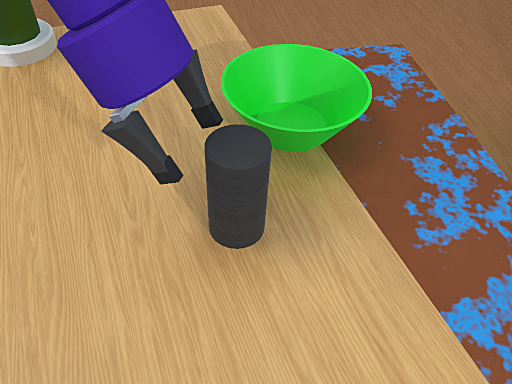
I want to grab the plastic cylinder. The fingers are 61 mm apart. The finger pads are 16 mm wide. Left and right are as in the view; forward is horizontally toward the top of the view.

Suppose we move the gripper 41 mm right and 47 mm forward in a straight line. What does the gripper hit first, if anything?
The plastic cylinder
